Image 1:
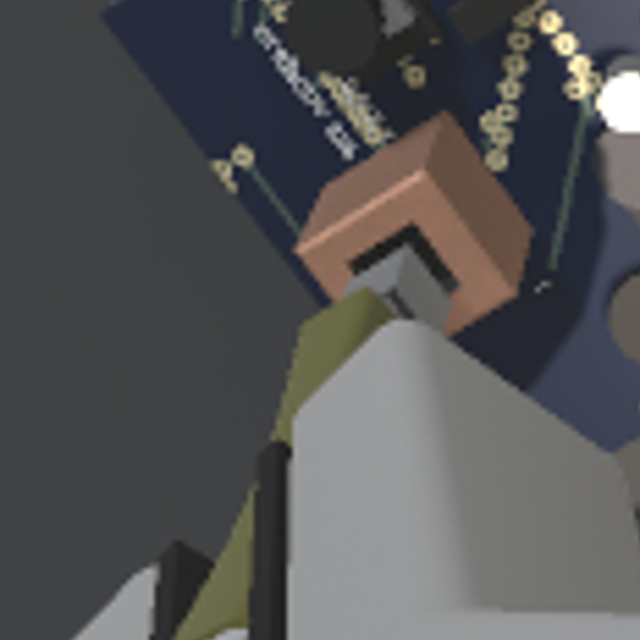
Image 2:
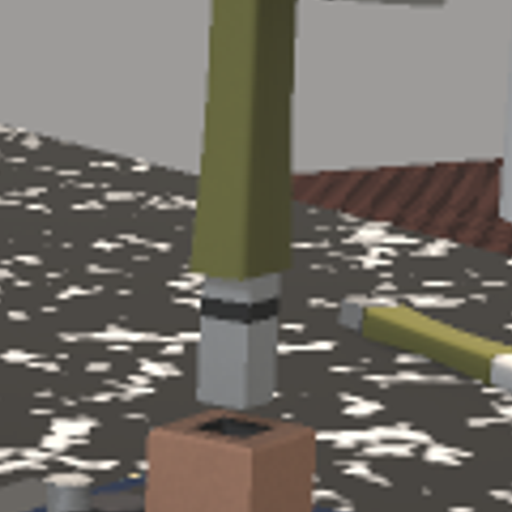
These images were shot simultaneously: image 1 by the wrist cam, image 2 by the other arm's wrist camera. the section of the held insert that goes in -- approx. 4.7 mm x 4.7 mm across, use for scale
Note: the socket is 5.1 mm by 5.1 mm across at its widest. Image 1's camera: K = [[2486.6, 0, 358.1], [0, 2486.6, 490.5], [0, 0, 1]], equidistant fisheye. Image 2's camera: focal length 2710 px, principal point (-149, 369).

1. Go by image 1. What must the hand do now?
It's lined up and straight, so guide it straight in.
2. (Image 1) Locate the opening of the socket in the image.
(404, 275)
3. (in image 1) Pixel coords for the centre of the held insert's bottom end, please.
(400, 290)
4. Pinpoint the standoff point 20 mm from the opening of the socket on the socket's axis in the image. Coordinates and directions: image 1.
(356, 406)
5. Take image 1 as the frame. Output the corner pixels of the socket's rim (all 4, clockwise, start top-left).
(349, 263), (413, 224), (458, 286), (395, 325)
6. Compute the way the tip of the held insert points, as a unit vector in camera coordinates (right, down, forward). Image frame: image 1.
[0.15, -0.45, 0.88]
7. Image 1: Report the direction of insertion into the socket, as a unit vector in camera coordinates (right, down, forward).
[0.15, -0.45, 0.88]
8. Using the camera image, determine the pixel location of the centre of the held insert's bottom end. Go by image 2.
(235, 401)
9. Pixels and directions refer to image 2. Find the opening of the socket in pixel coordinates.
(233, 427)
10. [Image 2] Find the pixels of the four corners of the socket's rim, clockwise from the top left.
(191, 427), (224, 417), (274, 427), (242, 438)
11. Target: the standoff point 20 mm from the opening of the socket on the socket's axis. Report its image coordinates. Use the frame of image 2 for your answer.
(244, 195)
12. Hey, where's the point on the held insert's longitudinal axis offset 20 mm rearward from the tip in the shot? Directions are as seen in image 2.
(246, 167)
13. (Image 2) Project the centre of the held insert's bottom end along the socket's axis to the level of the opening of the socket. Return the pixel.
(233, 427)
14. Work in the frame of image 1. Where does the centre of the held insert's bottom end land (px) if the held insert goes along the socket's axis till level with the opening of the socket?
(405, 276)
